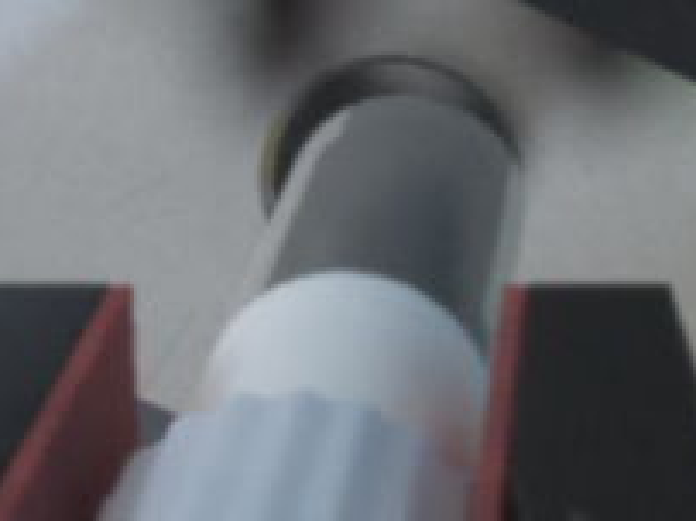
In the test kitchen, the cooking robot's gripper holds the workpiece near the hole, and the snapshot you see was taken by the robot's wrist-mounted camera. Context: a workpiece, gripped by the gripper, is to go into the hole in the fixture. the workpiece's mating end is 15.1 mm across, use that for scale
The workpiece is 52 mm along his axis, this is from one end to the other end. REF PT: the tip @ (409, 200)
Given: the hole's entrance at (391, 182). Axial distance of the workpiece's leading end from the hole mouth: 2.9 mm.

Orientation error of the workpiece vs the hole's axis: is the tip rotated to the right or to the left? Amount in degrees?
1° right

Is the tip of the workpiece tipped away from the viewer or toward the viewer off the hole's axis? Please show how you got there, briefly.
If it were straight, the workpiece would be seen about 22° from end-on
It's seen about 26° from end-on
Its tail end leans 26 - 22 = 4° away from the viewer, so its tip points toward the viewer
Answer: toward

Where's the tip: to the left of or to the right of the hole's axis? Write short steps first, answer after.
Tip at (409, 200), hole at (391, 182)
Gap along the axis ≈ 2.9 mm
Pushed straight in, it lands at (413, 183)
Its miss has a component of 21.2 px to the right
Scale that way ≈ 15.46 px/mm
Offset = 21.2 / 15.46 = 1.4 mm
Answer: right
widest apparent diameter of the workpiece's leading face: 213 px
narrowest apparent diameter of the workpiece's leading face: 196 px
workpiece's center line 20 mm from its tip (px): (363, 355)
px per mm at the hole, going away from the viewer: 14.7
